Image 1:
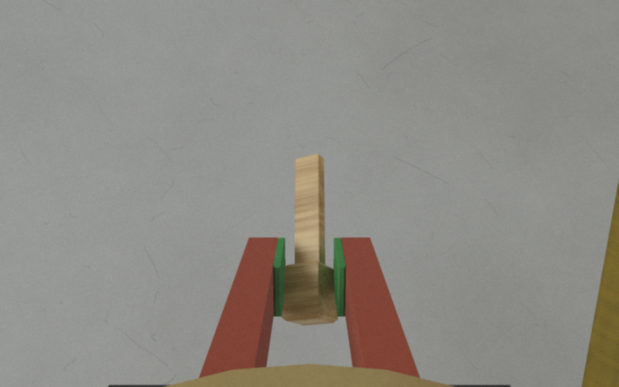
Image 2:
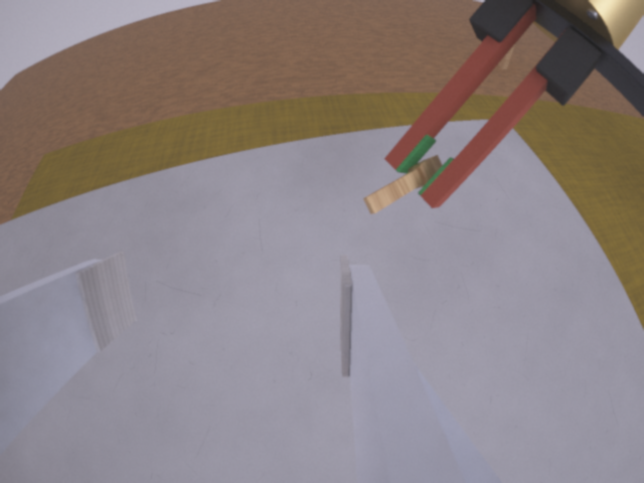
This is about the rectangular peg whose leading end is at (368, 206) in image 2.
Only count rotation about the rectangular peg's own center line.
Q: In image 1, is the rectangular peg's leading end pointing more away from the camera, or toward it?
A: Away
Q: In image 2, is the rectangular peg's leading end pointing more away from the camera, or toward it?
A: Toward
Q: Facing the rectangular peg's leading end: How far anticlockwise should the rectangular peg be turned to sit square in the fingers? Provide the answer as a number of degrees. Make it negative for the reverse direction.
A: +29
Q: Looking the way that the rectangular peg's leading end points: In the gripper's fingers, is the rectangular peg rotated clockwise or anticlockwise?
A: Anticlockwise
